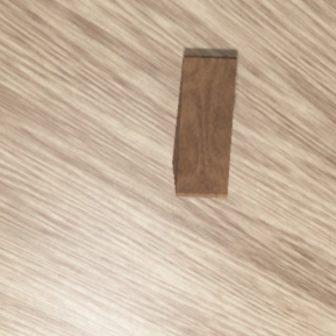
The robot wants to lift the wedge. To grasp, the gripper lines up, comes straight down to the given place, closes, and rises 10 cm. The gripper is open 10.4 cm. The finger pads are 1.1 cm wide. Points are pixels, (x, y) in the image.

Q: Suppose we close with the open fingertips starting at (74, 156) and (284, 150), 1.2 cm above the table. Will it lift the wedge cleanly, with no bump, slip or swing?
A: Yes.
